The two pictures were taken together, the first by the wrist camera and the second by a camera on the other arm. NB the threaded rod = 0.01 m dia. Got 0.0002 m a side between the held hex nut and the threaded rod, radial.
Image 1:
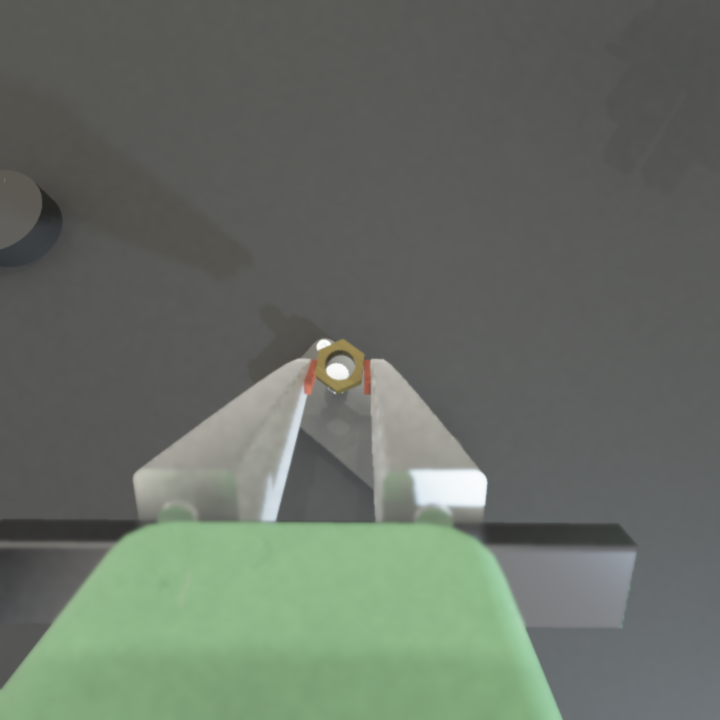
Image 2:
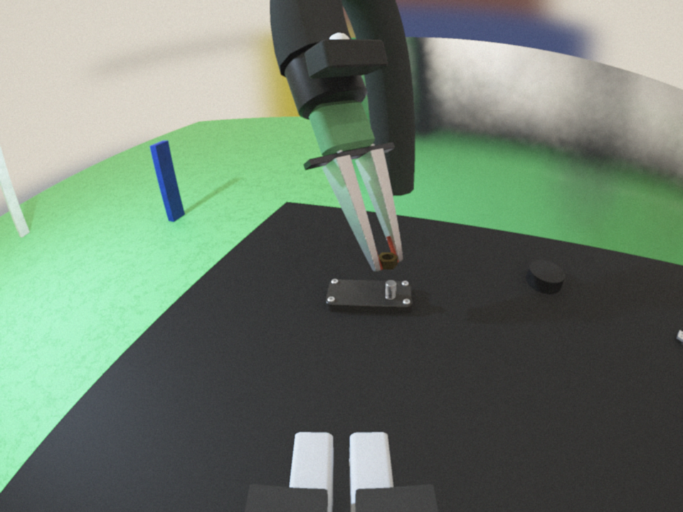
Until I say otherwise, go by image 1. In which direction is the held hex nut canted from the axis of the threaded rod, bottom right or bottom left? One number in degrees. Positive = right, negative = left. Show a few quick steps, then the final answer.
Bottom at (341,369)
10 mm back along its center line: (339,363)
If it were straight, that would be at (339,362)
The difference has a component of 0.2 px left
At about 2.93 px/mm, that's 0.2 / 2.93 = 0.1 mm
Its top leans asin(0.1 / 10) = 1° that way, so its bottom points right
Answer: 1
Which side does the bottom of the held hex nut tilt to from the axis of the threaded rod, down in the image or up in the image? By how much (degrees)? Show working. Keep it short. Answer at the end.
Bottom at (341,369)
10 mm back along its center line: (339,363)
If it were straight, that would be at (339,362)
The difference has a component of 1.5 px down in the image
At about 2.82 px/mm, that's 1.5 / 2.82 = 0.5 mm
Its top leans asin(0.5 / 10) = 3° that way, so its bottom points up in the image
Answer: 3 degrees up
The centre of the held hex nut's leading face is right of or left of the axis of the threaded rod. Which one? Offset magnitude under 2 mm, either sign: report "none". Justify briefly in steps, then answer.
Bottom at (341,369), threaded rod at (336,374)
Gap along the axis ≈ 19.7 mm
Pushed straight on, it lands at (342,381)
Its miss has a component of 6.9 px right
Scale that way ≈ 2.47 px/mm
Offset = 6.9 / 2.47 = 2.8 mm
Answer: right
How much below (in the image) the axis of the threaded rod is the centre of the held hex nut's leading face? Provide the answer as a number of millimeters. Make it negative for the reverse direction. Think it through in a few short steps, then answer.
Bottom at (341,369), threaded rod at (336,374)
Gap along the axis ≈ 19.7 mm
Pushed straight on, it lands at (342,381)
Its miss has a component of 7.1 px down in the image
Scale that way ≈ 2.4 px/mm
Offset = 7.1 / 2.4 = 3.0 mm
Answer: 3.0
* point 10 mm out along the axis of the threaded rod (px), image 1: (334,368)
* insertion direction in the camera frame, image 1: [0.00, 0.27, 0.96]
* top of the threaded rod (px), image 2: (391,282)
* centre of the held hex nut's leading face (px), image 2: (387,265)
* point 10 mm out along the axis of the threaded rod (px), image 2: (391,274)
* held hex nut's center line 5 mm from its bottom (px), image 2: (387,260)
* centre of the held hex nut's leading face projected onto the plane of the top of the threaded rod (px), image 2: (386,282)
